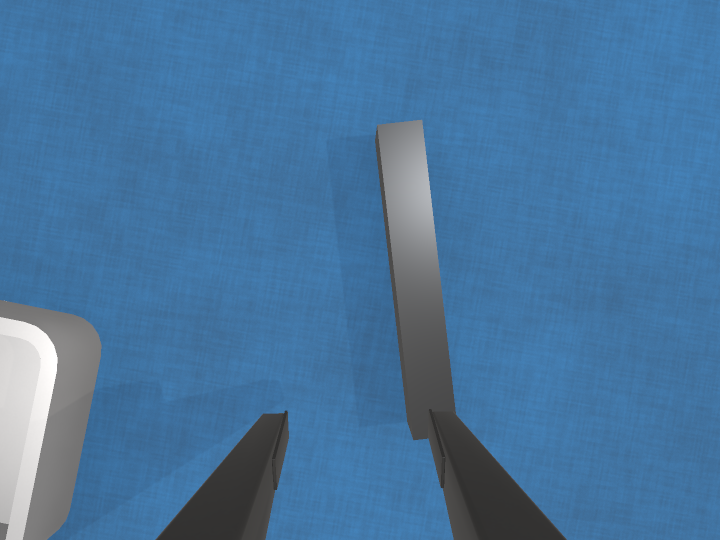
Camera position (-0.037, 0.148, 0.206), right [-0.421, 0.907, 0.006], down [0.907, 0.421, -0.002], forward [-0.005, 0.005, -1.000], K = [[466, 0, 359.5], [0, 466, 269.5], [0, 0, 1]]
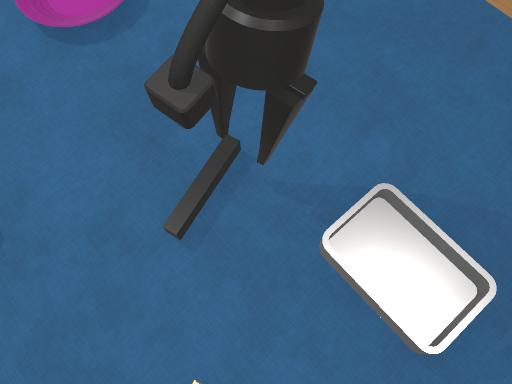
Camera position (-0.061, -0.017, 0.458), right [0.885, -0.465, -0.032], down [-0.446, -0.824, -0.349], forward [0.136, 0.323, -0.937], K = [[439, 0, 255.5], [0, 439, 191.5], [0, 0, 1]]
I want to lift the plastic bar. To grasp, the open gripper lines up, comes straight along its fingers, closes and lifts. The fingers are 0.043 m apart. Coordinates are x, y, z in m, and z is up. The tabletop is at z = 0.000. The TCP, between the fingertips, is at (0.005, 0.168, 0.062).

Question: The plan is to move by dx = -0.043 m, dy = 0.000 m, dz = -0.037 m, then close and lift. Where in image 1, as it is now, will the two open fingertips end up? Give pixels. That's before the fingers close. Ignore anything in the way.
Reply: (347, 292) and (458, 291)

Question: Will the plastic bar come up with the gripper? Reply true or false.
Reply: false
